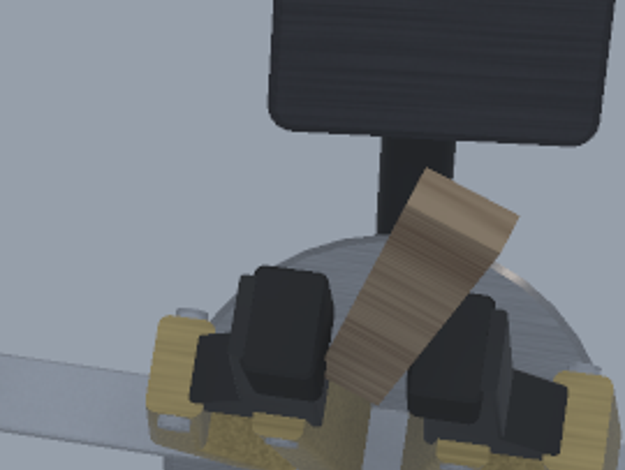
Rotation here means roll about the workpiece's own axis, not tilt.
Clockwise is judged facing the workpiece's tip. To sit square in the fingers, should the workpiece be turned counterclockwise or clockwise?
Counterclockwise
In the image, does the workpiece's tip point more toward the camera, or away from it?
Toward
